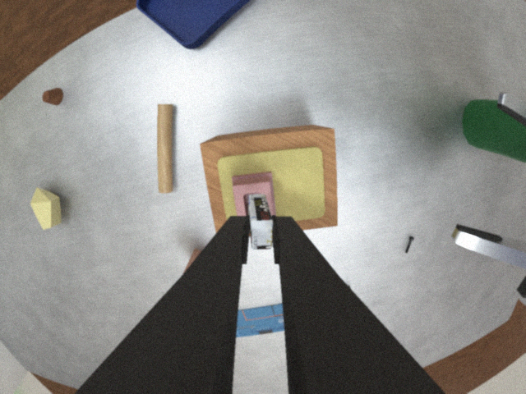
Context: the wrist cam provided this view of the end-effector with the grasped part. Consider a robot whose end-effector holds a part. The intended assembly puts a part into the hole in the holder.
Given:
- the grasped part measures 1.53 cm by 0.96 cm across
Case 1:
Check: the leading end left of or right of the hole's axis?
Right
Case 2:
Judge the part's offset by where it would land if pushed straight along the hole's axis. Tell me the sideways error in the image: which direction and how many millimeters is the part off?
Right, 2 mm
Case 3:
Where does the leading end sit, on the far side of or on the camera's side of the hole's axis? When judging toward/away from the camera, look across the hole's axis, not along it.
Camera's side
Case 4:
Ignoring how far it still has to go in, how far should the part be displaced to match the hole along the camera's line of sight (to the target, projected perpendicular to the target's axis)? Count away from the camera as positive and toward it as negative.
+10 mm
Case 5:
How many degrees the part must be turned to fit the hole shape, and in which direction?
7.0° counterclockwise
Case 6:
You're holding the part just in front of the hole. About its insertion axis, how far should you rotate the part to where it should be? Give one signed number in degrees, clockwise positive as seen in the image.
-7.0°
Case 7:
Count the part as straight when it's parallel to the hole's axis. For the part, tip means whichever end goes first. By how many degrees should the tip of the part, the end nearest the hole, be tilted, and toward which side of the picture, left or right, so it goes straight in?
4.7° to the right
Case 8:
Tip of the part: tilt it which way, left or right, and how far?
4.7° to the right
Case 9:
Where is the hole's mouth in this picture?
(253, 205)
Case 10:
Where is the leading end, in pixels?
(257, 206)
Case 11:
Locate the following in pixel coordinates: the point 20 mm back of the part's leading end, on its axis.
(259, 222)
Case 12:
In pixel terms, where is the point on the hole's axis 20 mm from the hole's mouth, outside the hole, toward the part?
(252, 217)
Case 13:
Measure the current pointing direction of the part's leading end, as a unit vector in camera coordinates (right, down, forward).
[-0.08, -0.34, 0.93]
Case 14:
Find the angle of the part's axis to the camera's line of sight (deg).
22.7
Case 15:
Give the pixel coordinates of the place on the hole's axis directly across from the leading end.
(252, 222)
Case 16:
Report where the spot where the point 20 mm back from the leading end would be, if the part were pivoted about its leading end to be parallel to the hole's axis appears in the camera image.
(256, 221)
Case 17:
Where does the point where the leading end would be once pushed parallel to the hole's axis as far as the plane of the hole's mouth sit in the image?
(257, 192)
